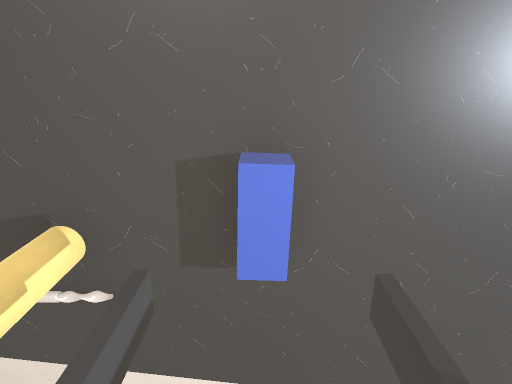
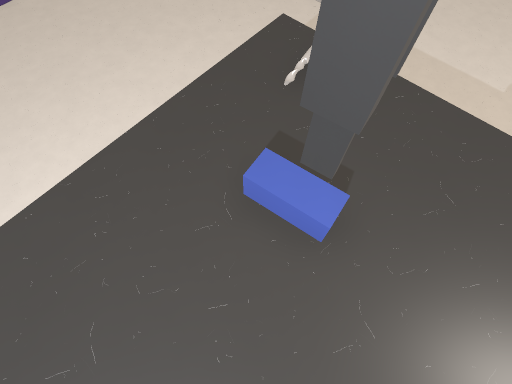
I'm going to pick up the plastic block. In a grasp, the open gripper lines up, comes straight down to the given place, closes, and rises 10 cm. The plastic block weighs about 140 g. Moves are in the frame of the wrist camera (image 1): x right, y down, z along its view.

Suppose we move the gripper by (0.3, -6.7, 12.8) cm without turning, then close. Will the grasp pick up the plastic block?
Yes.
